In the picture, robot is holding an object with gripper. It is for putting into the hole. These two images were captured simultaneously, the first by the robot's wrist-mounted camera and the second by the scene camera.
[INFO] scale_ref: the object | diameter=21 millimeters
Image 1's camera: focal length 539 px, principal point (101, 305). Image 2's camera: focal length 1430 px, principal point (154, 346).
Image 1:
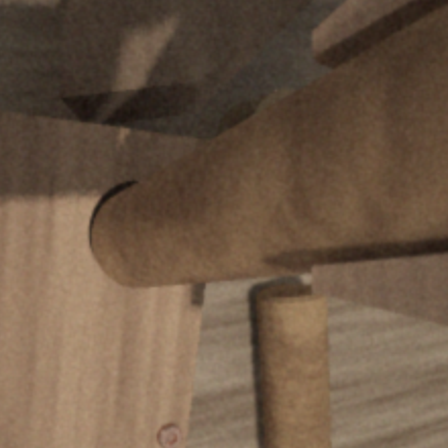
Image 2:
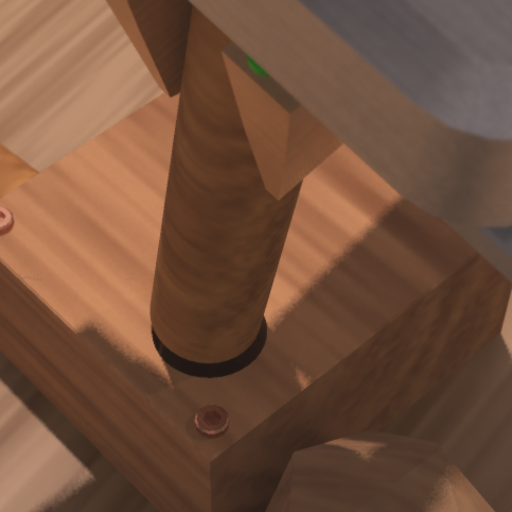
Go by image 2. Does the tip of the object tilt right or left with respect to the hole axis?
left

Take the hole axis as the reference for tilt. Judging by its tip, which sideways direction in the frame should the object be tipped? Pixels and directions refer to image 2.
Right
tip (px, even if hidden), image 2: (204, 316)
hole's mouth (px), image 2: (209, 330)
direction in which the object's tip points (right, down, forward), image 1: [-0.32, 0.00, 0.95]
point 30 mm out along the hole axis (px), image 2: (206, 226)

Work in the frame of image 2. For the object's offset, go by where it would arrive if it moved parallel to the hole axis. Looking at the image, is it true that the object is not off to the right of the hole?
Yes

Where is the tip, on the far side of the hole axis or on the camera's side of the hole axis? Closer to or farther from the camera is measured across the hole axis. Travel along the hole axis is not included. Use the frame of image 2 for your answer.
far side
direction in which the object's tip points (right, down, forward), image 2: [-0.07, 0.45, 0.89]
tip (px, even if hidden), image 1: (135, 240)

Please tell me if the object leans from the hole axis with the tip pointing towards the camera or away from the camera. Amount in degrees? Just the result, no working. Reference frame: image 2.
9° away
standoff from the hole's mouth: 2 mm
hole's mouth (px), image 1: (135, 231)
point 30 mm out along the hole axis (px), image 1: (200, 241)
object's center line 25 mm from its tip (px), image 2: (219, 247)
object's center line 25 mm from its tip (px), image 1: (189, 223)
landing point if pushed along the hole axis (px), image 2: (205, 322)
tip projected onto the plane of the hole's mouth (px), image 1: (132, 239)

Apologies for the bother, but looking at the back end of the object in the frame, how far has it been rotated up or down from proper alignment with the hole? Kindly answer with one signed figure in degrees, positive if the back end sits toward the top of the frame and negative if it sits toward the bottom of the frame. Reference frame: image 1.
+11°

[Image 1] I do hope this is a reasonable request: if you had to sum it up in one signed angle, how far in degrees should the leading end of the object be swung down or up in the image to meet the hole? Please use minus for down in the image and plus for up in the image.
+11°
